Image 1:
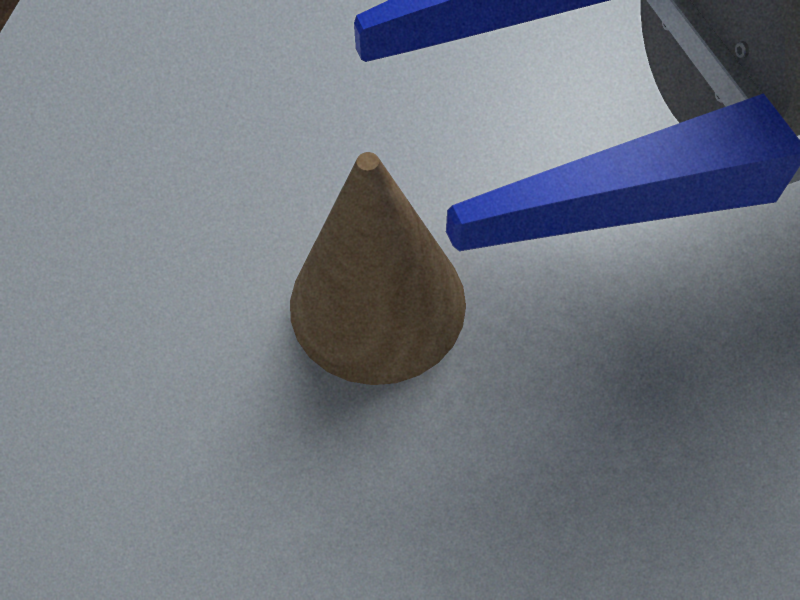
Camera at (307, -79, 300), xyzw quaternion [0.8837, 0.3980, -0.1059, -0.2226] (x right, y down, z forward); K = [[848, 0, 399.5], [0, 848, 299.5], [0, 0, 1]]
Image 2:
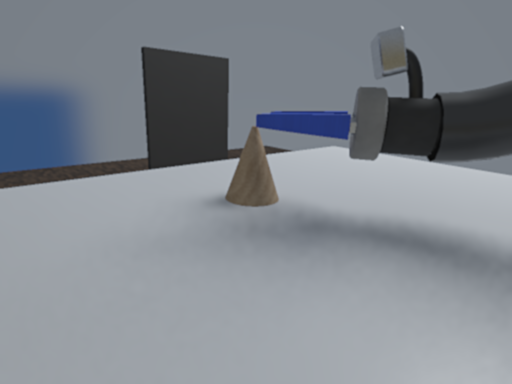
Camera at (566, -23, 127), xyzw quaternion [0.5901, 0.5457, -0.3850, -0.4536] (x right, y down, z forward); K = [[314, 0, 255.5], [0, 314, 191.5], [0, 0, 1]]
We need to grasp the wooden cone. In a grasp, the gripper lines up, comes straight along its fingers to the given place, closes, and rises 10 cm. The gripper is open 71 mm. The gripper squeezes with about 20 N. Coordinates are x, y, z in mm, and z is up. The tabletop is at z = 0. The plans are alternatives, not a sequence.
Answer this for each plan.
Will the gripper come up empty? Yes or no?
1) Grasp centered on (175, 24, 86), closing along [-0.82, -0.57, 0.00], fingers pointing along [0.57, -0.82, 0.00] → Yes
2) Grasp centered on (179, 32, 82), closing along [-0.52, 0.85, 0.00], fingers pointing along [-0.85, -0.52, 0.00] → Yes
